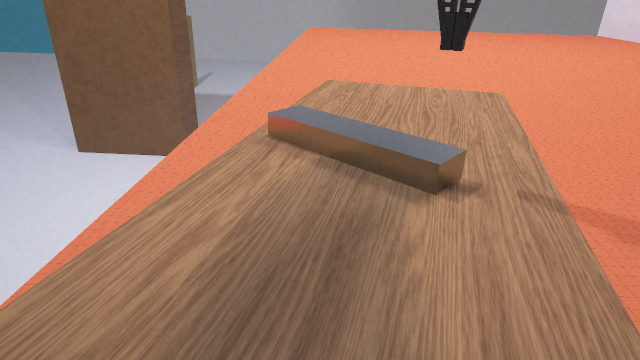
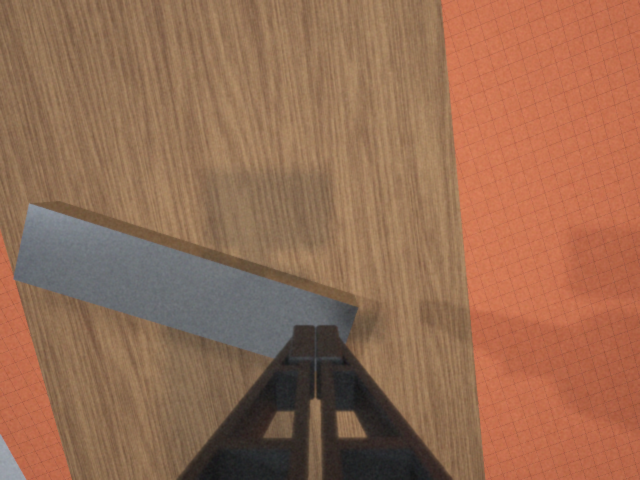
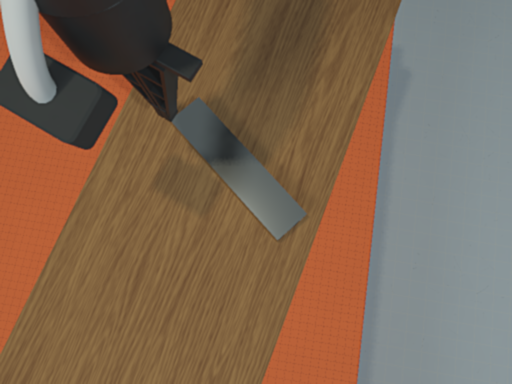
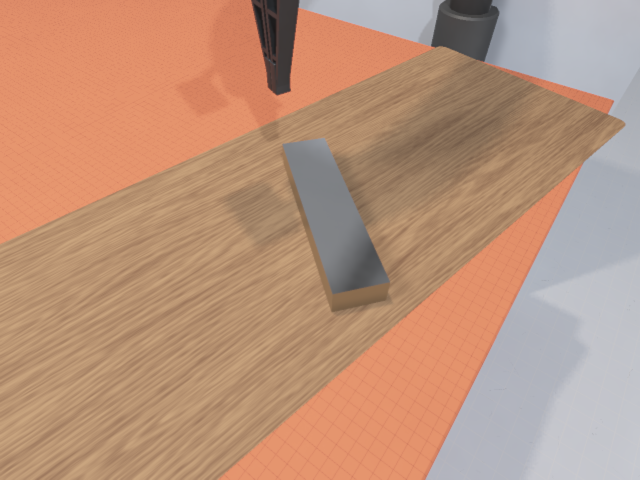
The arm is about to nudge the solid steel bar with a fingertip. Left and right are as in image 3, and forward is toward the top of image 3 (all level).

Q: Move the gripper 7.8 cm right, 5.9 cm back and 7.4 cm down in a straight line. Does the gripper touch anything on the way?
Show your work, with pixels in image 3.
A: Path of the gripper's tip: (168, 113) to (254, 192)
Height above the table: 9.0 cm to 1.6 cm
After 11.3 cm, a finger hits the solid steel bar at (245, 191).
Answer: Yes.
